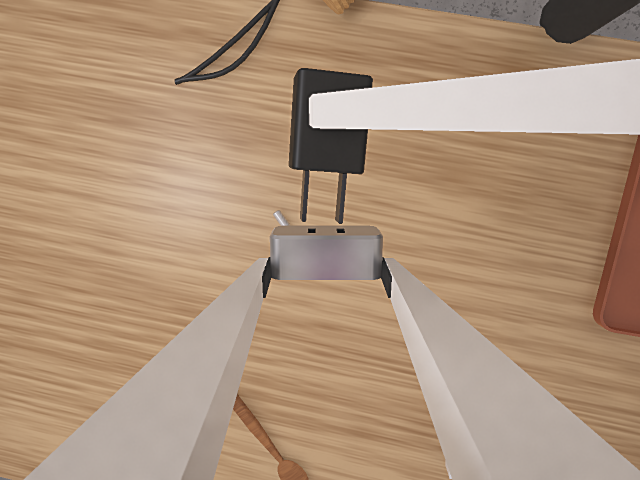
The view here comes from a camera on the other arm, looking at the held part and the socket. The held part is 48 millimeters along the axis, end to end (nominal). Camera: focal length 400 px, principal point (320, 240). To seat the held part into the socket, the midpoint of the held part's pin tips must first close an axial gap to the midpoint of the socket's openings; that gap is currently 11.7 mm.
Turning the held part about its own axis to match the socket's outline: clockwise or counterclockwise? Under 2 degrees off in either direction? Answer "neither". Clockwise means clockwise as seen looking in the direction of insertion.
clockwise
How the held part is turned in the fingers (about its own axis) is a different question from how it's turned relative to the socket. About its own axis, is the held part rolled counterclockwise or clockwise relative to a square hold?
counterclockwise
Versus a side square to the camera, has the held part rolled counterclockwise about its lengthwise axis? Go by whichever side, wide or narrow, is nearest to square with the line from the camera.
yes
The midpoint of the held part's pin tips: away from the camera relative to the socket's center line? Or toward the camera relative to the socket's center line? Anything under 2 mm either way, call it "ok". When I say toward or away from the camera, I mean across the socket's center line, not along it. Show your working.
Tip at (320, 221), socket at (326, 230)
Gap along the axis ≈ 11.7 mm
Pushed straight in, it lands at (320, 253)
Its miss has a component of 22.7 px toward the camera
Scale that way ≈ 0.65 px/mm
Offset = 22.7 / 0.65 = 34.9 mm
Answer: toward
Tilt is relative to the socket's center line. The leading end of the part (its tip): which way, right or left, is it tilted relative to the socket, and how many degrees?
Left, 4°
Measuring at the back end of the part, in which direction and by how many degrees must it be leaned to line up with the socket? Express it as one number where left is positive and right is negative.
+4°
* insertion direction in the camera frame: [0.00, 0.97, 0.26]
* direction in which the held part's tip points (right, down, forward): [-0.08, 0.98, 0.20]
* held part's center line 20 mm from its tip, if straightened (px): (320, 163)
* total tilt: 5 degrees
